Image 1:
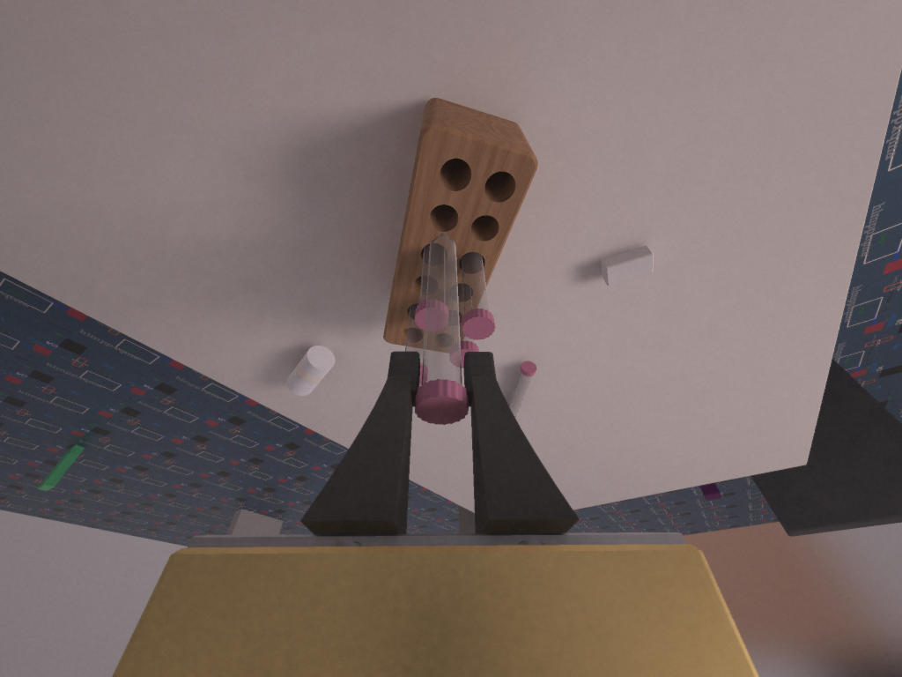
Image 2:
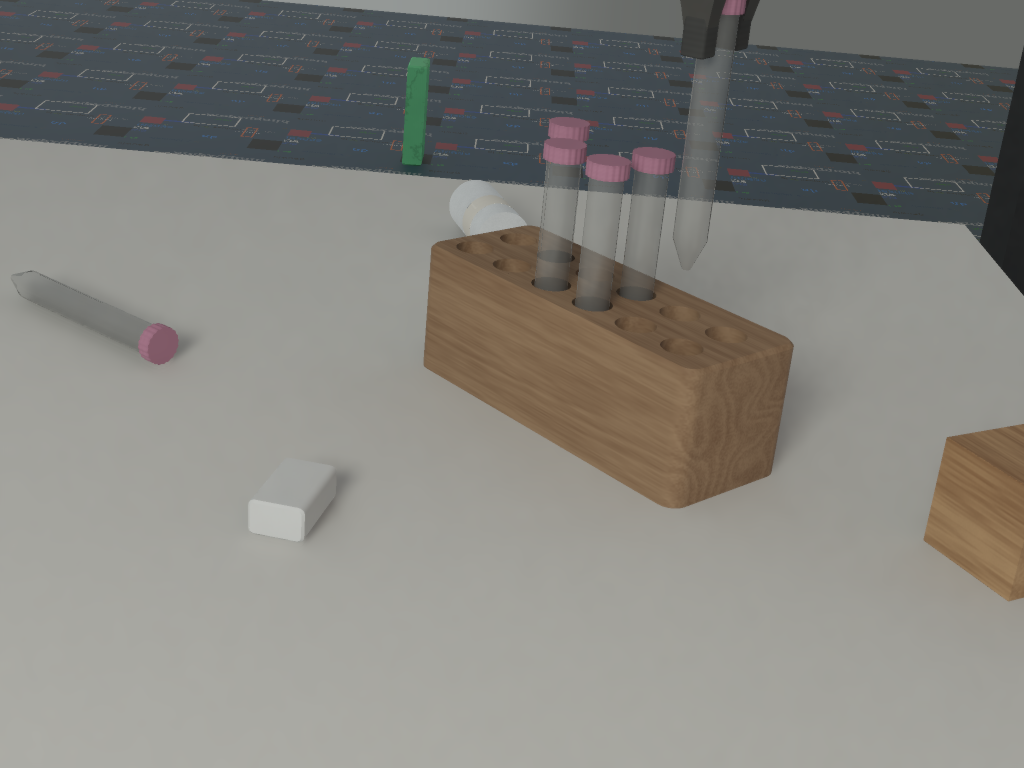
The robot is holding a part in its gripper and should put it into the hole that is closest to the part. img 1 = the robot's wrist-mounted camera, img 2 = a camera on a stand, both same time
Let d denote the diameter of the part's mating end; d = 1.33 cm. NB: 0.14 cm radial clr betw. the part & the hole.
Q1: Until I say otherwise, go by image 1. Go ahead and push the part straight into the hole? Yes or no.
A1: Yes. It's lined up and straight, so push it straight in.
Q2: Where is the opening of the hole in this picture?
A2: [444, 218]
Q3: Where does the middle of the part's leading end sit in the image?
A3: [442, 236]
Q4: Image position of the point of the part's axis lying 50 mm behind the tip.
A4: [442, 297]
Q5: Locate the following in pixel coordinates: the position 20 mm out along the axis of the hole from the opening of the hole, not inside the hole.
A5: [444, 237]
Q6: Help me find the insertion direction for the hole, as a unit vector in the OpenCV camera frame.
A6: [-0.01, -0.71, 0.70]
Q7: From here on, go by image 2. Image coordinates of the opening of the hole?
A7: [679, 313]
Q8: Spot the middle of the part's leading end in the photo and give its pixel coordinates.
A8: [685, 268]
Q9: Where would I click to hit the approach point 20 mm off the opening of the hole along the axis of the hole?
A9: [686, 264]
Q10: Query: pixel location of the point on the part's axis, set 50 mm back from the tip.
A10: [703, 141]
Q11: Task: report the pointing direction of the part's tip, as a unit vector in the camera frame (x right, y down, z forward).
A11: [-0.08, 0.91, 0.40]
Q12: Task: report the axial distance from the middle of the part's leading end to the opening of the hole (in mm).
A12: 18.1 mm
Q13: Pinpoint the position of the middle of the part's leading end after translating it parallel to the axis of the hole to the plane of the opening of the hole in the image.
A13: [679, 312]
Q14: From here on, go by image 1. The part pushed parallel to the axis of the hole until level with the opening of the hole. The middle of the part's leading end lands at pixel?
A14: [442, 219]
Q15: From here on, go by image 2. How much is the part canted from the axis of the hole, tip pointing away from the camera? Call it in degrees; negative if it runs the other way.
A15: -0.2
